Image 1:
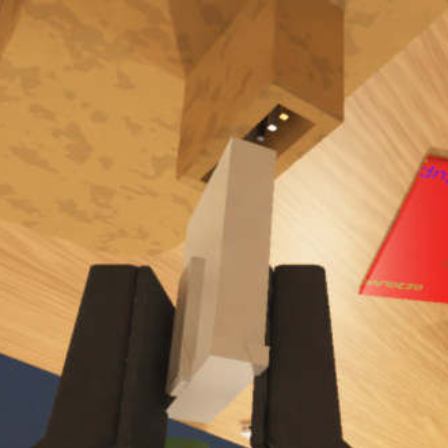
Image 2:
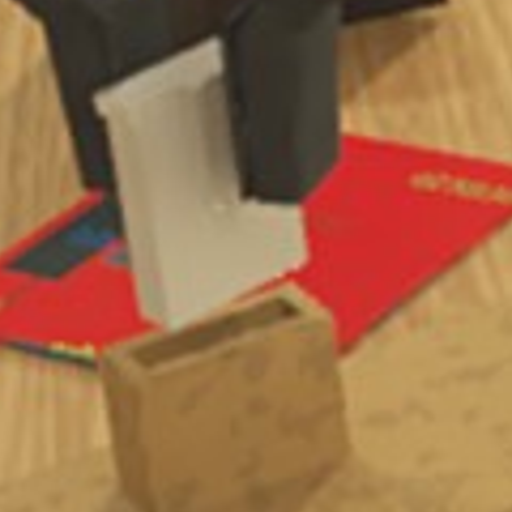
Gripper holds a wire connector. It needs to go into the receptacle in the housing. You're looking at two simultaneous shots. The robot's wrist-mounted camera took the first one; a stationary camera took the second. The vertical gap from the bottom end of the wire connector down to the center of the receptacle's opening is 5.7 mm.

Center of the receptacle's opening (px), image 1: (254, 153)
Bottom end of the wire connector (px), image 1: (228, 188)
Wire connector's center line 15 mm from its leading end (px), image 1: (218, 300)
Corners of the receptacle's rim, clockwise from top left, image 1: (199, 180), (278, 103), (316, 124), (234, 195)
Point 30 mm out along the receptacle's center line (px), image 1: (241, 385)
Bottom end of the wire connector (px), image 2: (225, 290)
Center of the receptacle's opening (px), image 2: (214, 332)
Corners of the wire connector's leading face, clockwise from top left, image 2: (141, 319), (276, 248), (307, 262), (172, 334)
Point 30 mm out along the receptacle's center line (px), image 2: (174, 70)
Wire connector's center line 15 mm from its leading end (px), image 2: (204, 161)
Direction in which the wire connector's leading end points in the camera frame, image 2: [0.11, 0.91, 0.40]
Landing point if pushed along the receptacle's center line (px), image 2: (233, 339)
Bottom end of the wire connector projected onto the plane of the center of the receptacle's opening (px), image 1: (231, 148)
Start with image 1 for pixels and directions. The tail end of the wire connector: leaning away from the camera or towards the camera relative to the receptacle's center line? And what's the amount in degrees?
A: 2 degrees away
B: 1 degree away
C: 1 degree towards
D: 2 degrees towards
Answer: D
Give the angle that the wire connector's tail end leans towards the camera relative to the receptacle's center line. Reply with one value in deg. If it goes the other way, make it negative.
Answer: 2
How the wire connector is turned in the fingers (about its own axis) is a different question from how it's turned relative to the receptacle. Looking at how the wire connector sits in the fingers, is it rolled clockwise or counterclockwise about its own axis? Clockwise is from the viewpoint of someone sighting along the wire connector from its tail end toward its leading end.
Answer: Clockwise
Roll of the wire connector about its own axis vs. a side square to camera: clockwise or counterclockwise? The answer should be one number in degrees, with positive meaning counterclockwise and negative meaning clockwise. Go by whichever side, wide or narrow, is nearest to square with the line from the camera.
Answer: -14
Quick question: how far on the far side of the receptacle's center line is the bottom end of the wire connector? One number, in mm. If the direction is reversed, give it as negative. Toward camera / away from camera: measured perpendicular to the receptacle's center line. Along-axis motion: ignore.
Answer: -0.6
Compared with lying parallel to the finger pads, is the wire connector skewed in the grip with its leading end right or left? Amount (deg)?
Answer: 0 degrees
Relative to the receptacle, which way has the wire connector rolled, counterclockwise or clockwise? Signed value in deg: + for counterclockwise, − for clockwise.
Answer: 13
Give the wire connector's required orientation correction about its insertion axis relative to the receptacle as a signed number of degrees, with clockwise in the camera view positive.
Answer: 13°
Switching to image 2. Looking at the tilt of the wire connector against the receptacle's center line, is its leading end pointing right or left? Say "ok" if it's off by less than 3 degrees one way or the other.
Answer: ok
